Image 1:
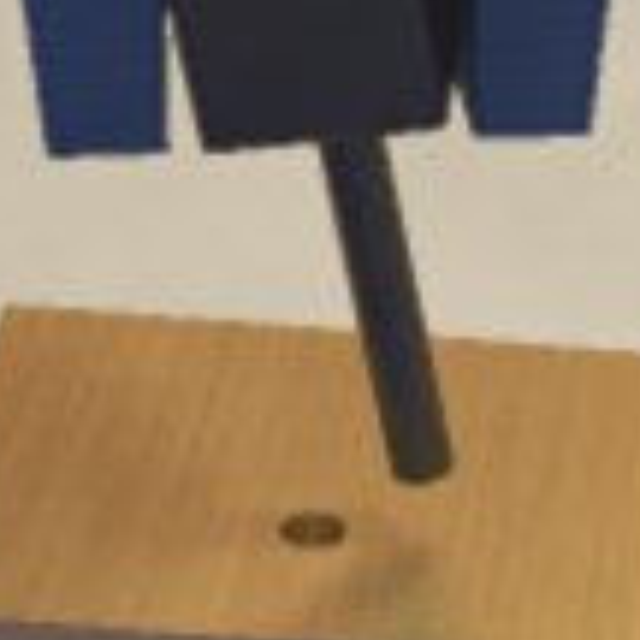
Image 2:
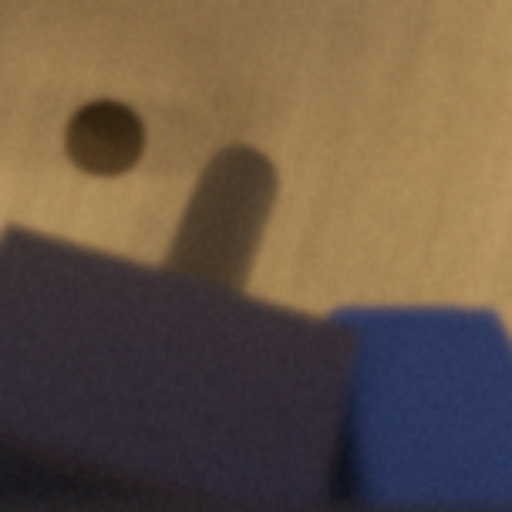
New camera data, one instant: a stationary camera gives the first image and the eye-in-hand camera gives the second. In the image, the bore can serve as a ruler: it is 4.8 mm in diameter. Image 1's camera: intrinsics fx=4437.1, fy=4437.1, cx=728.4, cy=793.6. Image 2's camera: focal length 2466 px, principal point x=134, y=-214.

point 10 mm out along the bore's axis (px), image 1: x=312, y=404

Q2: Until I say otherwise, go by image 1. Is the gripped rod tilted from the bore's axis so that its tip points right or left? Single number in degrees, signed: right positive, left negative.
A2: 10.9

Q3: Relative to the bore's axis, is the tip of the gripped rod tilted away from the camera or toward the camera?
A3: away

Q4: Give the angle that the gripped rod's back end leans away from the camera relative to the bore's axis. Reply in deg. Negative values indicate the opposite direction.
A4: -2.2
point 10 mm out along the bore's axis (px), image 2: x=104, y=202
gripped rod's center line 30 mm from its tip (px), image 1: x=338, y=81
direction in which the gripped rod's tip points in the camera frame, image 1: [0.14, 0.78, 0.61]
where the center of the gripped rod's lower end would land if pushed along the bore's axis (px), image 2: x=235, y=151
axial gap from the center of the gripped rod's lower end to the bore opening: 5 mm
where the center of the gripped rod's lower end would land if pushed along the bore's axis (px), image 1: x=422, y=529
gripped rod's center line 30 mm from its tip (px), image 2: x=141, y=435
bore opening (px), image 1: x=313, y=530
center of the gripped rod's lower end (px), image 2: x=239, y=183
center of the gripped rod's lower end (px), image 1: x=422, y=466
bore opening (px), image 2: x=105, y=138

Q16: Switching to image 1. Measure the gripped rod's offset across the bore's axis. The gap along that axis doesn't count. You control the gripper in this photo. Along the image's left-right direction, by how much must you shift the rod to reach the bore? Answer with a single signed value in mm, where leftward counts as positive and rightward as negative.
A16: +7 mm

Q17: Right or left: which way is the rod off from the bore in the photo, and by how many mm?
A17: Right, 7 mm

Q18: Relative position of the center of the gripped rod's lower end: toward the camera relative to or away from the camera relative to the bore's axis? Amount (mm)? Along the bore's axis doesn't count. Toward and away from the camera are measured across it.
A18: 0 mm

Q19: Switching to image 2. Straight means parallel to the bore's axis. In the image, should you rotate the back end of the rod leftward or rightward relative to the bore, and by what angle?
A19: Rightward, 11.1°
